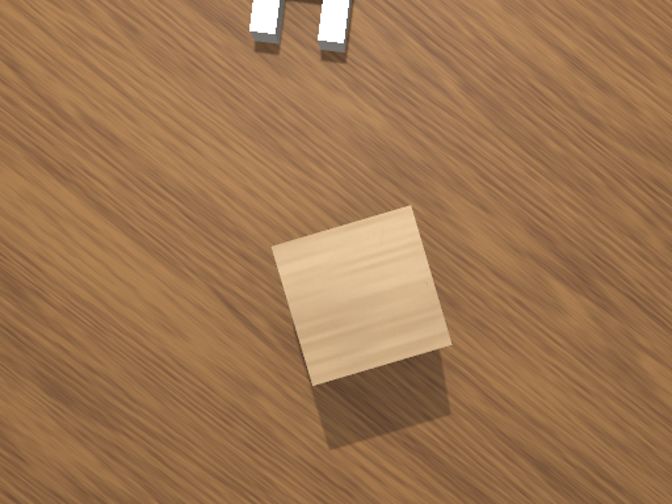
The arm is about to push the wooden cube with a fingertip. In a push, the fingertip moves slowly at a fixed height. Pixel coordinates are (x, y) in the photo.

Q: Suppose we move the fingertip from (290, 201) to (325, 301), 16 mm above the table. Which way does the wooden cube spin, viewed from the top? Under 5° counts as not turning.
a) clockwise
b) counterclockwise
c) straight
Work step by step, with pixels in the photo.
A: In the photo, it goes mostly down.
The center of mass is at (363, 292).
The push's line passes left of the center of mass.
Pushing down, left of the center of mass, turns it counterclockwise.
Answer: b
